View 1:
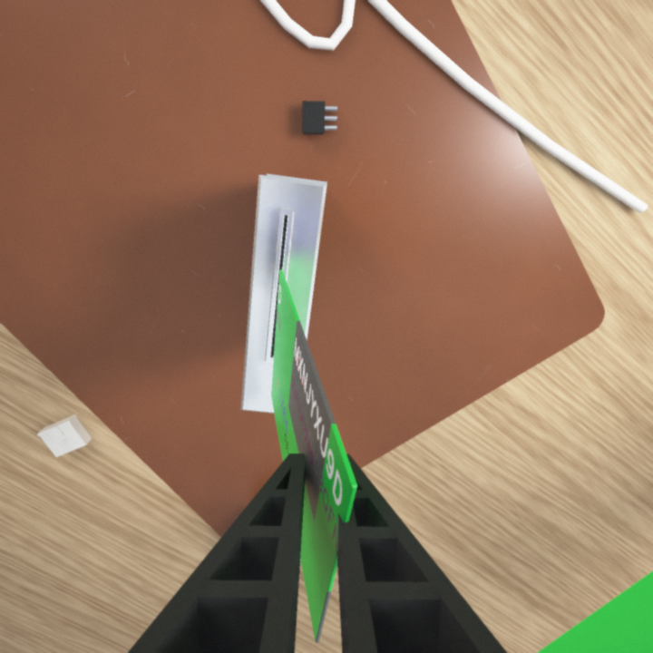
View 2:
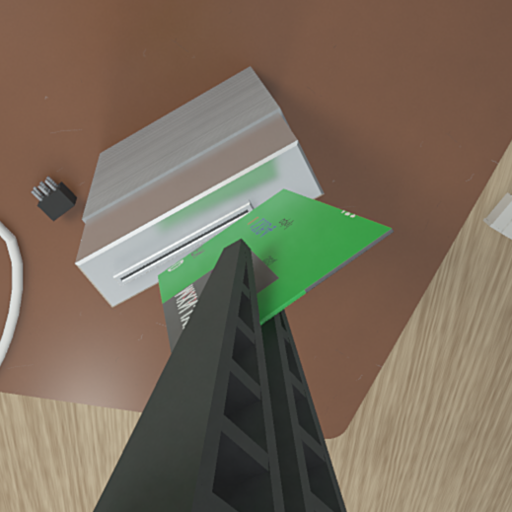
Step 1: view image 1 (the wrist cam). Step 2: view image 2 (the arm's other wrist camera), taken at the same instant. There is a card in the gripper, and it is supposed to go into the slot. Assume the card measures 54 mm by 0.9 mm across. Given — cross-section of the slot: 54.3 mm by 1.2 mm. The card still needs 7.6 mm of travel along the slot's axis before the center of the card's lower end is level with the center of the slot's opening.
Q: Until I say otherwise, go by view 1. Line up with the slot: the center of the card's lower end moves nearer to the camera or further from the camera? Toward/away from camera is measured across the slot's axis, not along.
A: Nearer
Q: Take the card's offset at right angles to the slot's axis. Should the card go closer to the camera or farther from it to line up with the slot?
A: Closer
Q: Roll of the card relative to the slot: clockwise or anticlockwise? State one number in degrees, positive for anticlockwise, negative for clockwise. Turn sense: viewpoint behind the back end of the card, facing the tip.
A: 2
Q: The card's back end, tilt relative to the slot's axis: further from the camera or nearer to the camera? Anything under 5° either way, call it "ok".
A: Further
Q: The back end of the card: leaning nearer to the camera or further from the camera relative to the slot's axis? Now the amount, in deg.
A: Further, 9°
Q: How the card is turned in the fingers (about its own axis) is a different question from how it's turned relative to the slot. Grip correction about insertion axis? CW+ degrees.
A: -6°
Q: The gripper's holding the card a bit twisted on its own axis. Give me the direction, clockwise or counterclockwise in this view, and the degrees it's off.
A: Clockwise, 6°
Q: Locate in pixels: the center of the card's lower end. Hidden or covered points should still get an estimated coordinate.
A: (276, 338)
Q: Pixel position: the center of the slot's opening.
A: (278, 290)
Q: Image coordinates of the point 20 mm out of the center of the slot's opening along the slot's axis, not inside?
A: (273, 305)
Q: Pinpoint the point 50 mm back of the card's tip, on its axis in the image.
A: (300, 439)
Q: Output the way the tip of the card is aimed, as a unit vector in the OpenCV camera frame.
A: [-0.21, -0.53, 0.82]
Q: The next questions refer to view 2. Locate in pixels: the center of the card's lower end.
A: (221, 232)
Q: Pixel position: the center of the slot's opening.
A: (183, 246)
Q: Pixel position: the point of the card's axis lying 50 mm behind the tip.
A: (250, 265)
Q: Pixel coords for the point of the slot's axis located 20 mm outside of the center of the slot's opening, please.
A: (186, 274)
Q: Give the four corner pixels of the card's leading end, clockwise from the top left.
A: (160, 273), (280, 190), (281, 192), (162, 275)
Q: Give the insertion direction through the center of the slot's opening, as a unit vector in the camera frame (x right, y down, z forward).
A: [-0.14, -0.50, 0.86]
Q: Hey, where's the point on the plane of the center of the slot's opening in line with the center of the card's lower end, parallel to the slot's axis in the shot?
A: (219, 223)
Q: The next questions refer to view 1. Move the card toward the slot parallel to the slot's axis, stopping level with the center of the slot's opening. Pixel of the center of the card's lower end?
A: (277, 331)
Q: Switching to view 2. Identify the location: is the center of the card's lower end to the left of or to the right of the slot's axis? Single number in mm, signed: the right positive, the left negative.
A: 14.1
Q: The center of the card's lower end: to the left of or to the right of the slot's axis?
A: Right
